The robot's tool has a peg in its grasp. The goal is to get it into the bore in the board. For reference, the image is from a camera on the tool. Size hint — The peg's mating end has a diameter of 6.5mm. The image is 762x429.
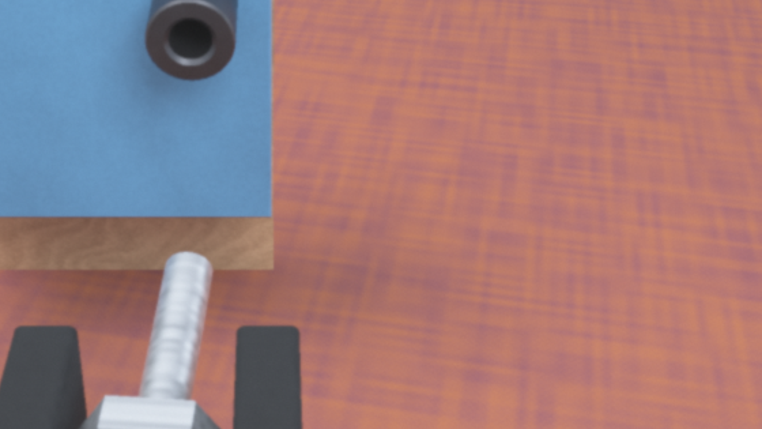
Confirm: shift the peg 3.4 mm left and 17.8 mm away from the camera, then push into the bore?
No. That move goes the wrong way. Tilt the peg's rear end 4 degrees right and 8 degrees towards the camera, pivoting on its leading end. Shift the peg 3.4 mm left and 17.8 mm towards the camera. Then slide it straight in.
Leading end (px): (189, 269)
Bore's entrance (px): (190, 41)
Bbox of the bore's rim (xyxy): [168, 21, 212, 61]
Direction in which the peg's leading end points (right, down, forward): [0.08, -0.66, 0.75]
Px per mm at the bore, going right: 6.6
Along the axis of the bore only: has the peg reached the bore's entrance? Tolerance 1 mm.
No
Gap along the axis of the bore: 32.7 mm
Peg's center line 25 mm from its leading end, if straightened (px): (176, 397)
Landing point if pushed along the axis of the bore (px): (201, 143)
